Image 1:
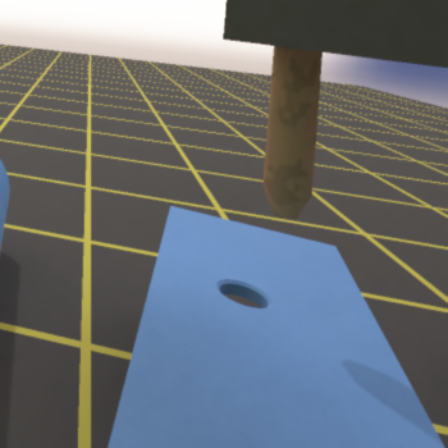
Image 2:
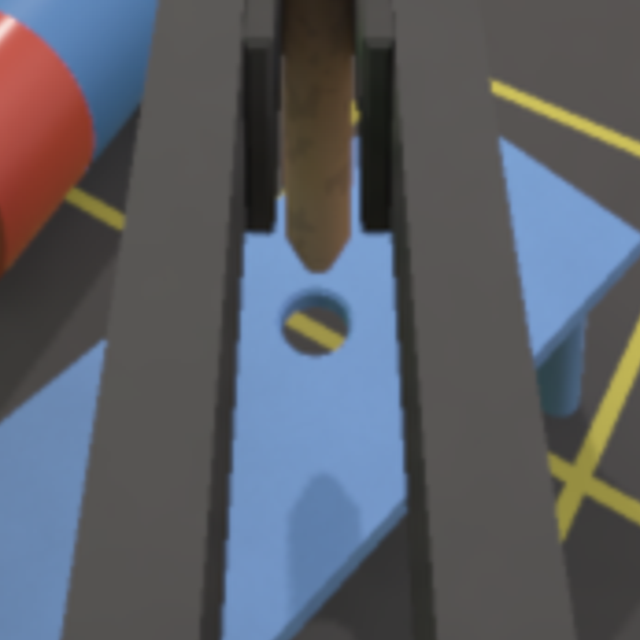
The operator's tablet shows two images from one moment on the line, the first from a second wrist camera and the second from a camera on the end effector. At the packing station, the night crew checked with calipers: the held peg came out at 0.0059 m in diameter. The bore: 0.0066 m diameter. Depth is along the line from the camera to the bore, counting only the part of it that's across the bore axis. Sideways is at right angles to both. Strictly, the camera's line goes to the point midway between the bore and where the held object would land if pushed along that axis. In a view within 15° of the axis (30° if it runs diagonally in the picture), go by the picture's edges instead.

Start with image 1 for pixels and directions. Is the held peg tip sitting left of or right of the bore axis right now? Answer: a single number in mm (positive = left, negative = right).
-4.4
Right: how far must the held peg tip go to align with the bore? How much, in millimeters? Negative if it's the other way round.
-4.4
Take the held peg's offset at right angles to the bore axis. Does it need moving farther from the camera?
Yes.
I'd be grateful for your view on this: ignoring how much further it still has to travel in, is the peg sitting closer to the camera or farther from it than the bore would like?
closer
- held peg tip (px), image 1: (284, 215)
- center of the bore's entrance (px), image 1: (243, 293)
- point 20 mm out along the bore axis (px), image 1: (254, 158)
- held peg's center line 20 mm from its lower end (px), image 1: (295, 72)
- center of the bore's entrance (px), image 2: (315, 321)
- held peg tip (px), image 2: (318, 260)
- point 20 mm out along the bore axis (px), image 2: (315, 156)
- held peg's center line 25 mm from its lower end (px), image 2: (318, 30)
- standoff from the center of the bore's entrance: 13.8 mm
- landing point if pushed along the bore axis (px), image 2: (318, 374)
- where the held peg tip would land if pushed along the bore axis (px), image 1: (277, 315)
